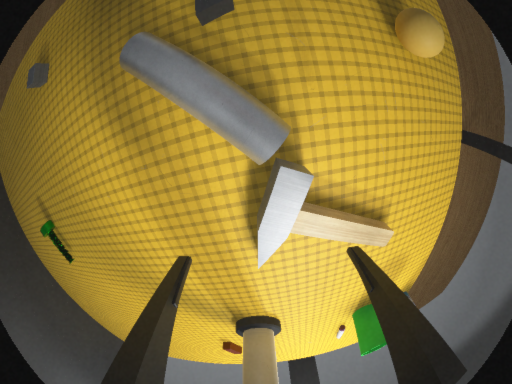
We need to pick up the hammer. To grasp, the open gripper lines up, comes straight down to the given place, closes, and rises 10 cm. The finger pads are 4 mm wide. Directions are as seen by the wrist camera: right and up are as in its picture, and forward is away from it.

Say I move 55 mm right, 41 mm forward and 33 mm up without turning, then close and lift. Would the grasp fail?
Yes.
